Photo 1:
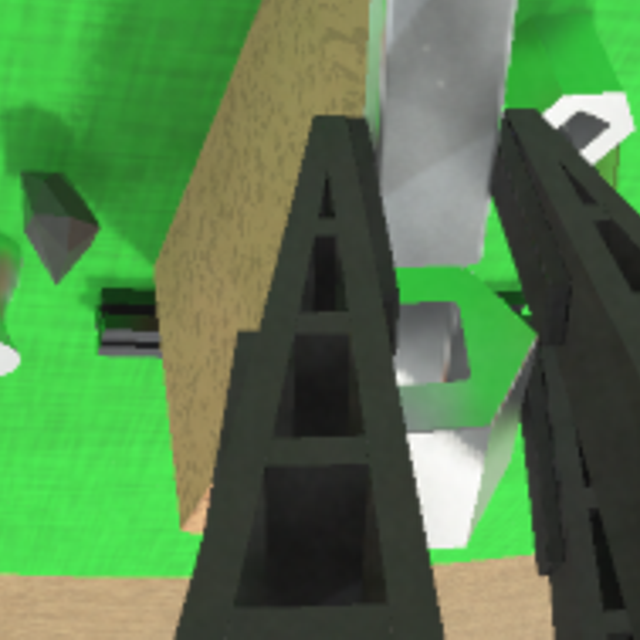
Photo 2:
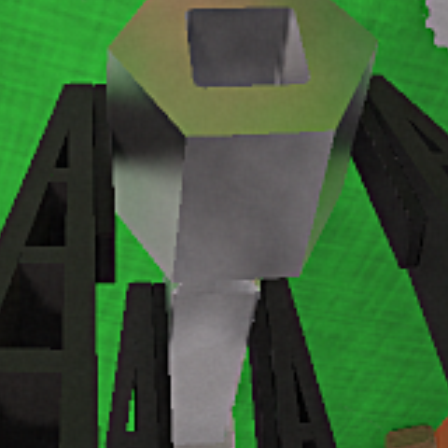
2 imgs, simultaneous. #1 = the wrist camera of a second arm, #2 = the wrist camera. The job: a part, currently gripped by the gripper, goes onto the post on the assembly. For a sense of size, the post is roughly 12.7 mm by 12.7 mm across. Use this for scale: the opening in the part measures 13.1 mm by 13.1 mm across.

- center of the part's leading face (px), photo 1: (411, 342)
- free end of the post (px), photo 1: (418, 238)
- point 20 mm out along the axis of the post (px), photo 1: (406, 348)
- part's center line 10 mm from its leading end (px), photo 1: (405, 391)
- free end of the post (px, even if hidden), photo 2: (214, 250)
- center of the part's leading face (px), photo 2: (225, 197)
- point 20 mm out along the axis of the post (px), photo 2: (226, 162)
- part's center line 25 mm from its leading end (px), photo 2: (243, 62)
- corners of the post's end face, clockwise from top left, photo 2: (175, 223), (246, 220), (254, 278), (180, 281)
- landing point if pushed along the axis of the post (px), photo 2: (215, 264)
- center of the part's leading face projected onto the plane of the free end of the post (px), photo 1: (421, 254)
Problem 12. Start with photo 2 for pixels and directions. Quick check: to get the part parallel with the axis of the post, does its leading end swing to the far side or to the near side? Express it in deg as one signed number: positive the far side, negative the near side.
0
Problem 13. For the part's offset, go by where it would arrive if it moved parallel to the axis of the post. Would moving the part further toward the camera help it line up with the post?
No
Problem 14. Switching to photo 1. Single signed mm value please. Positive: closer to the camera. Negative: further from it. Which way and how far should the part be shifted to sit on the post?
-2.5
